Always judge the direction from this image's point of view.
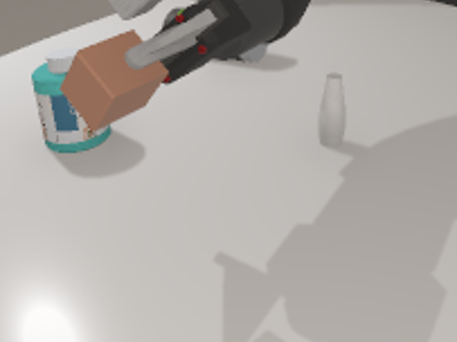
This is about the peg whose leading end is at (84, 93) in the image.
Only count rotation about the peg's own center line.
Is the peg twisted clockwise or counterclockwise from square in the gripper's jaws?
Counterclockwise
